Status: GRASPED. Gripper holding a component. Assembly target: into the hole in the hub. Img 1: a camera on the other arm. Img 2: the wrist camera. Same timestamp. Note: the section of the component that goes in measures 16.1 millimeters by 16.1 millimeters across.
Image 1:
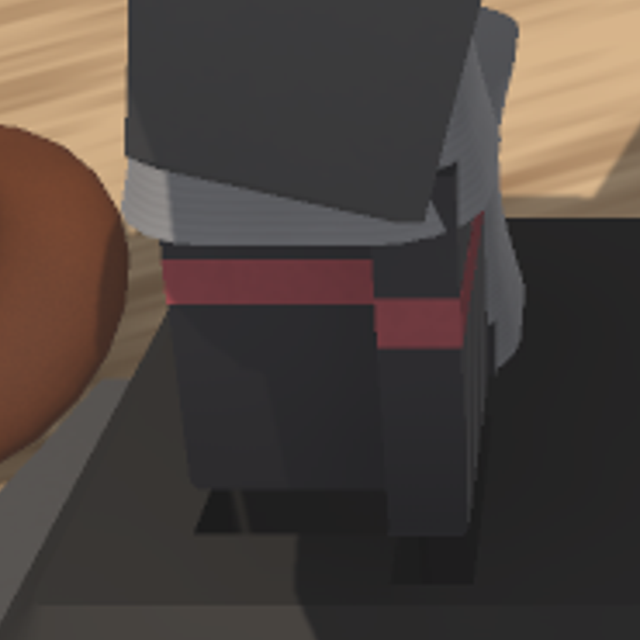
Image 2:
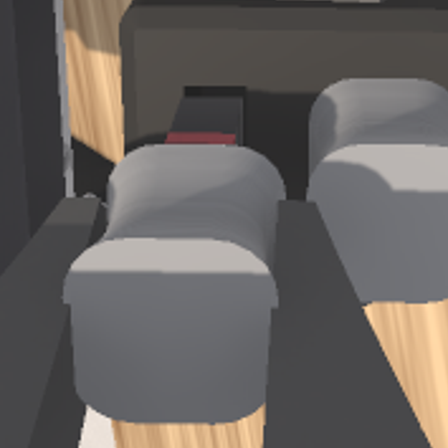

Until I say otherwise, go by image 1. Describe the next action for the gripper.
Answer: It's lined up and straight, so guide it straight in.
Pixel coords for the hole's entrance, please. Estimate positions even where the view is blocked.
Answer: [346, 493]
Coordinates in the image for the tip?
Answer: [343, 453]
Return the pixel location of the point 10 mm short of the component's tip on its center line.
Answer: [332, 304]
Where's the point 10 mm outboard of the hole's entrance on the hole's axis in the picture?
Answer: [335, 348]
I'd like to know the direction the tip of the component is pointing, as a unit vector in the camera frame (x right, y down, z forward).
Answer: [0.00, 0.92, 0.39]
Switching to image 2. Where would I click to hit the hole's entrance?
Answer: [215, 146]
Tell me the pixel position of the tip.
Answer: [213, 155]
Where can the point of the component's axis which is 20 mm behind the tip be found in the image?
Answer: [195, 232]
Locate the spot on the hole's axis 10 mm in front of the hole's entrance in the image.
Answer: [207, 180]
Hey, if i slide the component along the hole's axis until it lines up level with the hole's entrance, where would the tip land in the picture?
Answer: [215, 146]
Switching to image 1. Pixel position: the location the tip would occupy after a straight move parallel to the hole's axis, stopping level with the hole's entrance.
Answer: [346, 493]
